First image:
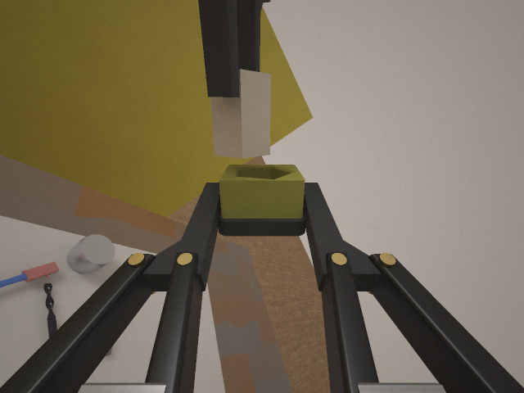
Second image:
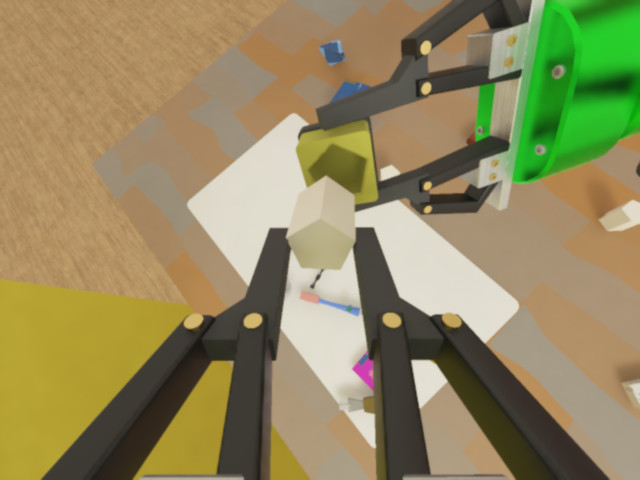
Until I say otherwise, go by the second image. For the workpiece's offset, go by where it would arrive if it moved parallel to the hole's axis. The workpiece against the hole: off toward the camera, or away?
away
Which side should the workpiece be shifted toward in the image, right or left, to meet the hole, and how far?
Right, 4.5 mm
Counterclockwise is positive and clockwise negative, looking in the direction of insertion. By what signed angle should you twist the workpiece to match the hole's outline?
+13°
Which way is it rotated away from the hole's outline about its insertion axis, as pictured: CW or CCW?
CW
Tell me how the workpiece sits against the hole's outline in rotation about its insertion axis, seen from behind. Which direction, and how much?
Clockwise, 13 degrees
